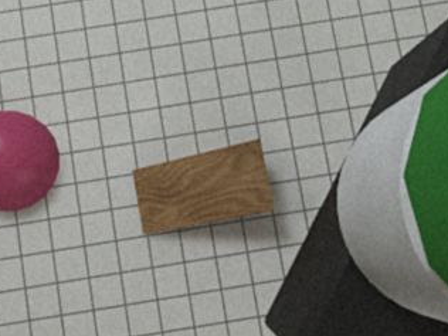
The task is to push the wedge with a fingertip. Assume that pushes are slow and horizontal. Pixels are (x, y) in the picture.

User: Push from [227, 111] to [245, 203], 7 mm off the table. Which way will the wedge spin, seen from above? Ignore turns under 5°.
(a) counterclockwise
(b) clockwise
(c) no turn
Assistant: b
